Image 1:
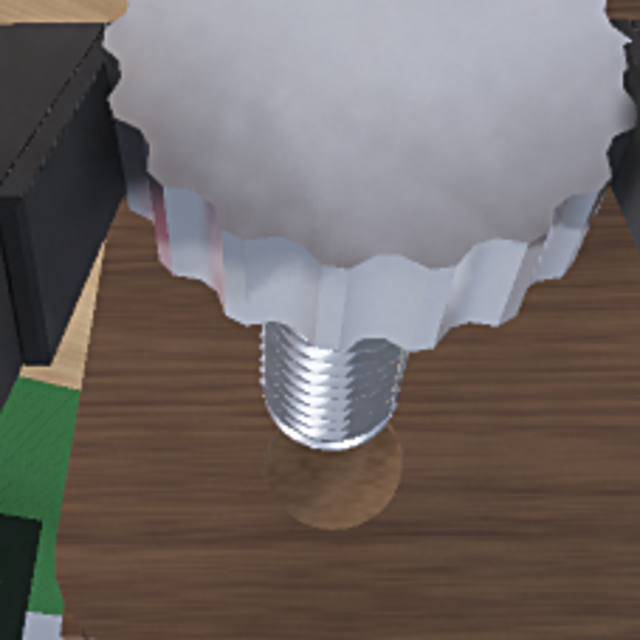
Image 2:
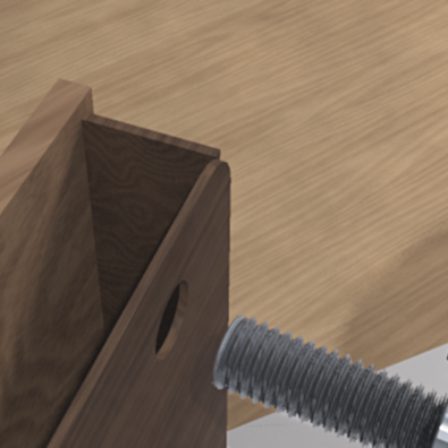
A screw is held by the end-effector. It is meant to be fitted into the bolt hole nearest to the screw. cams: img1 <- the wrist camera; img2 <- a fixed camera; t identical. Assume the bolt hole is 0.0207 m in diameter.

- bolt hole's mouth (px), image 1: (333, 460)
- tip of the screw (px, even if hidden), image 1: (330, 386)
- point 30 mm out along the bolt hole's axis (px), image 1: (327, 373)
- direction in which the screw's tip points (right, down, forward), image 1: [-0.07, 0.61, 0.79]
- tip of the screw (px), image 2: (227, 348)
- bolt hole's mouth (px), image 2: (172, 320)
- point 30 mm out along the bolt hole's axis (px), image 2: (286, 355)
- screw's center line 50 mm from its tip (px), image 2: (414, 424)
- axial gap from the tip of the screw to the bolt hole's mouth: 15 mm
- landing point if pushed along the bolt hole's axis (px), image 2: (173, 331)
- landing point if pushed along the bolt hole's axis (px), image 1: (333, 427)
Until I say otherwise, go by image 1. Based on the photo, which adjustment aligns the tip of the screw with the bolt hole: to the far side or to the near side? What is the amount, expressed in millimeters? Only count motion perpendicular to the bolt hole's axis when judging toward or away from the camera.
near side, 5 mm
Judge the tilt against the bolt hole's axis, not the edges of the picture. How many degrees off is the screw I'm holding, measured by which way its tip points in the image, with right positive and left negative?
-5°
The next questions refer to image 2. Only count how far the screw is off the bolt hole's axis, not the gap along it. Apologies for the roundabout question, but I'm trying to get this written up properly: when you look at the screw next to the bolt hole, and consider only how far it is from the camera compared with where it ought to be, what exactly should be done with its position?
Move it closer to the camera
